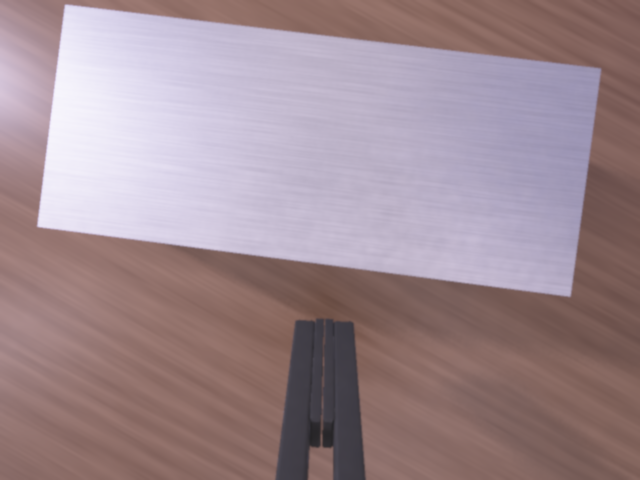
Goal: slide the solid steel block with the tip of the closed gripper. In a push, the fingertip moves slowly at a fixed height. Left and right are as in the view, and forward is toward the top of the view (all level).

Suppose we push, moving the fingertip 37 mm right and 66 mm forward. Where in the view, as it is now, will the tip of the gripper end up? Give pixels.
(454, 96)

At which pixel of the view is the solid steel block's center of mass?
(317, 168)

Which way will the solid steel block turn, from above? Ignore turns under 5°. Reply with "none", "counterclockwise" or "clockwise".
counterclockwise
